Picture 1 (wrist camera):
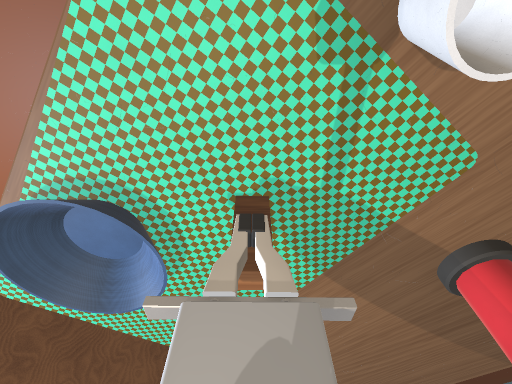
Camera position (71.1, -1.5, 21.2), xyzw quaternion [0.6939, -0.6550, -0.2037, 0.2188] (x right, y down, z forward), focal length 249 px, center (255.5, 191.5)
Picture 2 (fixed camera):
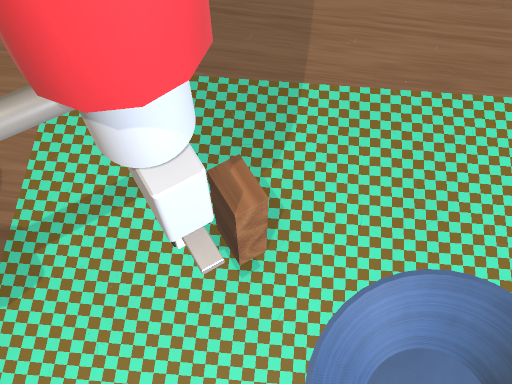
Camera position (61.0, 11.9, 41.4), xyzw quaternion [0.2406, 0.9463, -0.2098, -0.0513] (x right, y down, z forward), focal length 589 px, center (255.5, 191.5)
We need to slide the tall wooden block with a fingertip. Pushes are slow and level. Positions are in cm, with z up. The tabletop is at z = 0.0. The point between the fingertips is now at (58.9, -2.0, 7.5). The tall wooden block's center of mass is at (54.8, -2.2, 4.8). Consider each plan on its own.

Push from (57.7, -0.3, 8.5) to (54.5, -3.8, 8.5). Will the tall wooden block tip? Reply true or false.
true

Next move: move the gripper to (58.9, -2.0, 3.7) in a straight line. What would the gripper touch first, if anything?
Nothing
